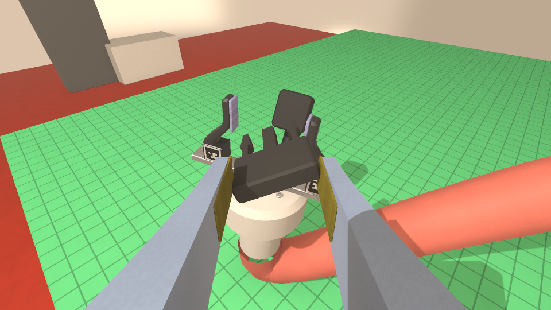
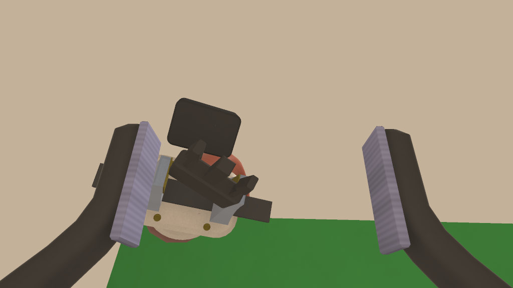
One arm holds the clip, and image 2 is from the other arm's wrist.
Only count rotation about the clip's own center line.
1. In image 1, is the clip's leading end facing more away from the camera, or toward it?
away
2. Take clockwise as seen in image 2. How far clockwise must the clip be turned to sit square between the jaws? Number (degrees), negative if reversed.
-19
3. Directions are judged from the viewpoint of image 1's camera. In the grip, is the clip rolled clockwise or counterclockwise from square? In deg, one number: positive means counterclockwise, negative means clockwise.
19
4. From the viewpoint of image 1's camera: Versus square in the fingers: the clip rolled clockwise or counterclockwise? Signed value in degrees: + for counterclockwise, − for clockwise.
19
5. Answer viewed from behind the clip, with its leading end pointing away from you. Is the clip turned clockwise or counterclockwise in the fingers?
counterclockwise
